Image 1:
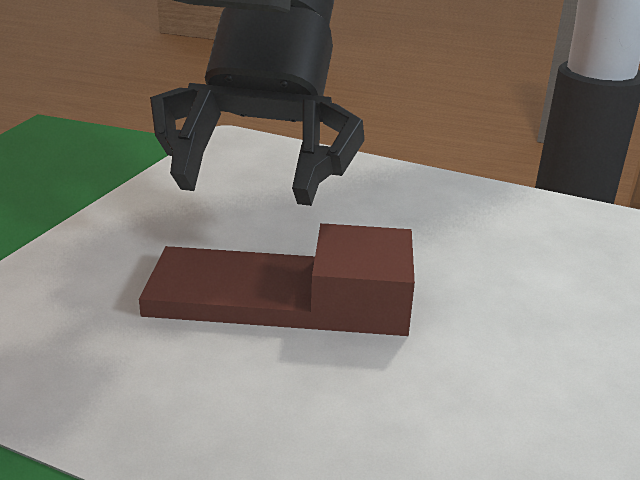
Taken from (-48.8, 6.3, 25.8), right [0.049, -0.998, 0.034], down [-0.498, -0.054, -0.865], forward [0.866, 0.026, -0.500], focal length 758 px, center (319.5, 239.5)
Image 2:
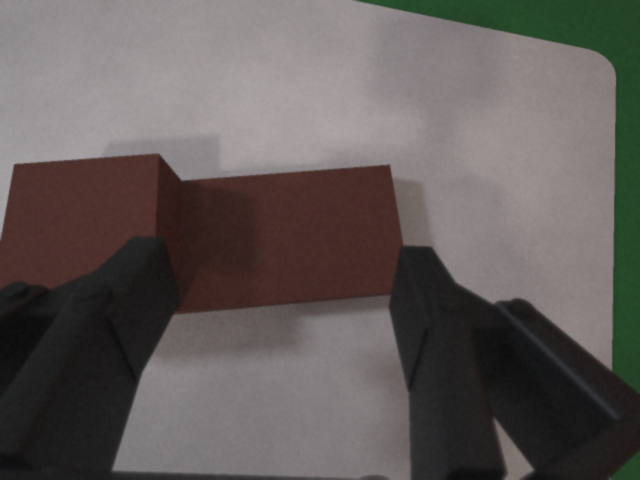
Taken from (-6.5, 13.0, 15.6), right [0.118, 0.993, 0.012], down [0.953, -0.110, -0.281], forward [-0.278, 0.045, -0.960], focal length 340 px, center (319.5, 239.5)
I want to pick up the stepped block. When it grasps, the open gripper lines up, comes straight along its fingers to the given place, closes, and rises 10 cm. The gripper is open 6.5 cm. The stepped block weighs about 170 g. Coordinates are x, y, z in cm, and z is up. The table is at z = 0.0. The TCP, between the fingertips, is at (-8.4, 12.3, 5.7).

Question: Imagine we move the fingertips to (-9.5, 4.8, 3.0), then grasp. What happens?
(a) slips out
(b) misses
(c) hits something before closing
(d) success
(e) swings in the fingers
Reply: d

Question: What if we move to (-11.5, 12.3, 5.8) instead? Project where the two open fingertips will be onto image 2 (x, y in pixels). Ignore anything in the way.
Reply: (172, 174) and (377, 181)

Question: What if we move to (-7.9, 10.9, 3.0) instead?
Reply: (162, 302) and (341, 308)

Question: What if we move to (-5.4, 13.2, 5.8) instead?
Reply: (203, 379) and (446, 387)

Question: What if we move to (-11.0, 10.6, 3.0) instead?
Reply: (156, 224) and (324, 230)

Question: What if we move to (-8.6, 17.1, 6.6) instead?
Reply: (335, 237) and (571, 245)
